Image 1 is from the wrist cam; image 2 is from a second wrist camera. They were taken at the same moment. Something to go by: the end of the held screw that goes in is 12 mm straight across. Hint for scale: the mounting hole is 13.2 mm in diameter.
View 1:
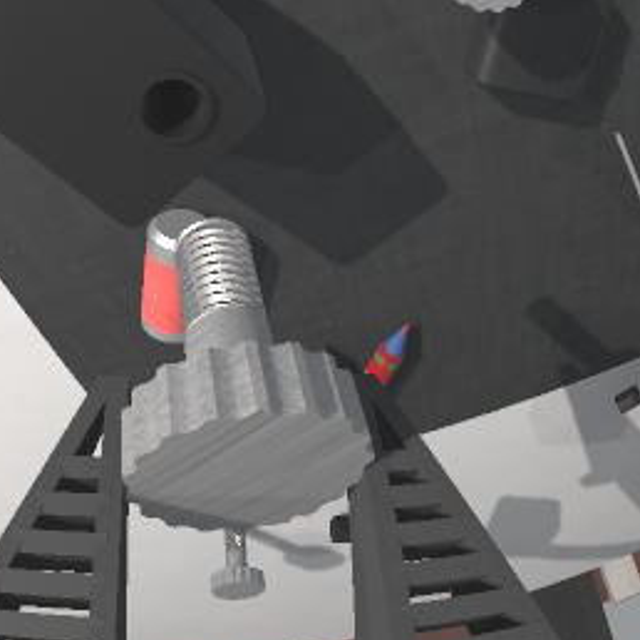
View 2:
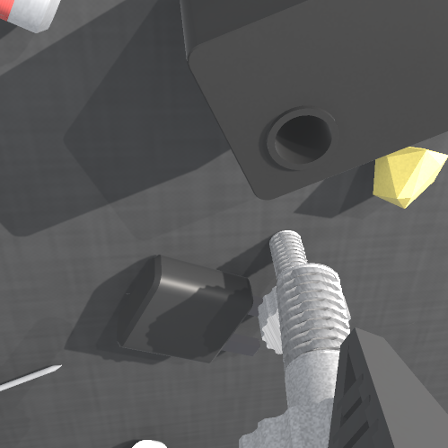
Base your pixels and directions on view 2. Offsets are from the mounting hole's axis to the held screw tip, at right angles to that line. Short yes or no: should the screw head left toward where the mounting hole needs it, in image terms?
No
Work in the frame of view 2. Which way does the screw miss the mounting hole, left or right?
left
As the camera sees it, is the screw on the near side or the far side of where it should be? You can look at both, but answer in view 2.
the far side
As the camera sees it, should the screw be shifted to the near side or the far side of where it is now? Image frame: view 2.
the near side
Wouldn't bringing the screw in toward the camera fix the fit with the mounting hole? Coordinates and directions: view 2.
Yes
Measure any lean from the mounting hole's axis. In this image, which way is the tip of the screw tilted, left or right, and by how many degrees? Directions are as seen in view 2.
Right, 5 degrees
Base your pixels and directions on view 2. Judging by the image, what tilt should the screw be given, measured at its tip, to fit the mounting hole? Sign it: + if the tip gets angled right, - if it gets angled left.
-5°
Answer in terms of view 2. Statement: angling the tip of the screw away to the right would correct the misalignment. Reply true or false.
false
